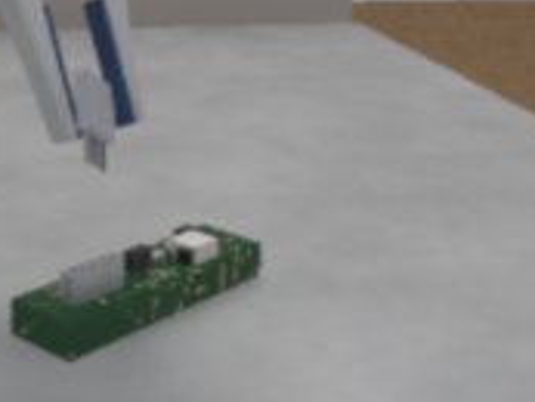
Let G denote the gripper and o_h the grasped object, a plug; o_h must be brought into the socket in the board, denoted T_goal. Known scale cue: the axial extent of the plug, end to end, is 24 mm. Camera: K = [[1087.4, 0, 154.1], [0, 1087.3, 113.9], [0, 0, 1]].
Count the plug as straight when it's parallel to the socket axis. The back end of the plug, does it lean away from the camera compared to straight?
Yes
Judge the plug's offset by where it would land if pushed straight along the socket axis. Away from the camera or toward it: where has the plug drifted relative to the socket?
Away from it
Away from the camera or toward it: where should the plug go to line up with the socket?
Toward it
